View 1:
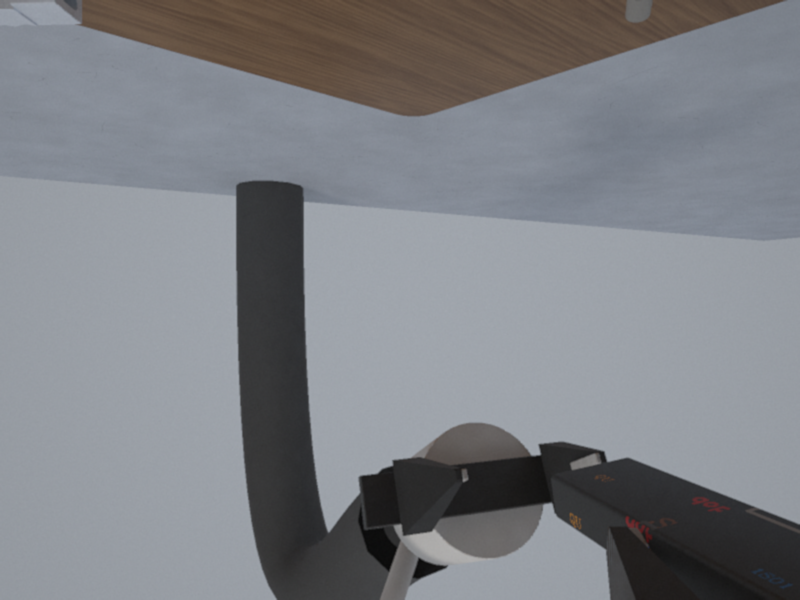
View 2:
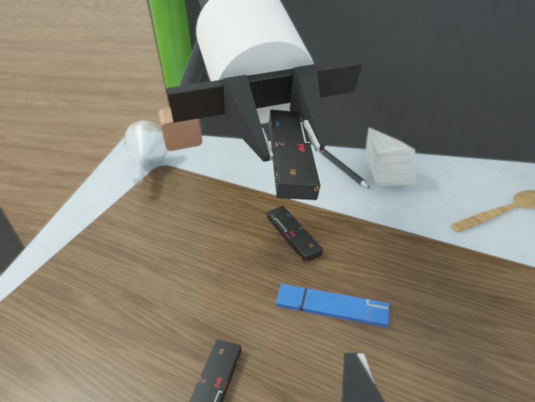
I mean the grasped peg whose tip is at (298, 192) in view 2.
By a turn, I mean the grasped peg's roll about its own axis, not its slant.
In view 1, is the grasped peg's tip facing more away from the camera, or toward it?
Away
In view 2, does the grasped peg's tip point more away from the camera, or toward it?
Toward
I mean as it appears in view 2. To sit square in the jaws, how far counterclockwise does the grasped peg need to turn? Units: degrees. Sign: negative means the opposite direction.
+8
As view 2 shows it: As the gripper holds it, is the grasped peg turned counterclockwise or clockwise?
Clockwise
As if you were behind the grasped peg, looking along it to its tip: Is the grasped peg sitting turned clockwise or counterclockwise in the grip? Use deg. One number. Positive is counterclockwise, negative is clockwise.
+8
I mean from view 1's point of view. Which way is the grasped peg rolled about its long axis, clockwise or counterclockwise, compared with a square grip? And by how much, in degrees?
Counterclockwise, 8°
